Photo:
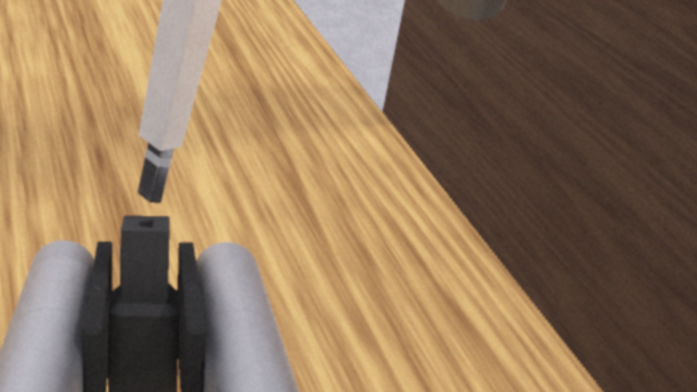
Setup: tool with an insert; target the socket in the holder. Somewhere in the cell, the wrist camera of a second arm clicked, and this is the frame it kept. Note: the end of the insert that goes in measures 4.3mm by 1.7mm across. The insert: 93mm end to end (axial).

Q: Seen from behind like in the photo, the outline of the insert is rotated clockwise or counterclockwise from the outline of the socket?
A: counterclockwise
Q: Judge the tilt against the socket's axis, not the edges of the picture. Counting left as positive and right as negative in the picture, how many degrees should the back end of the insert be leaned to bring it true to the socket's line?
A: 10°
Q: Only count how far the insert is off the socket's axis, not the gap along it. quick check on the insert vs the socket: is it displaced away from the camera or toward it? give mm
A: away from the camera, 3.0 mm
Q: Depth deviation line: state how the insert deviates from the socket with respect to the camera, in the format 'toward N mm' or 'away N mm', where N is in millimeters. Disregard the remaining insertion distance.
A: away 3.0 mm
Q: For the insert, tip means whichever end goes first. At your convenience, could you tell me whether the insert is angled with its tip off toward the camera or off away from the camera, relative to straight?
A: Away
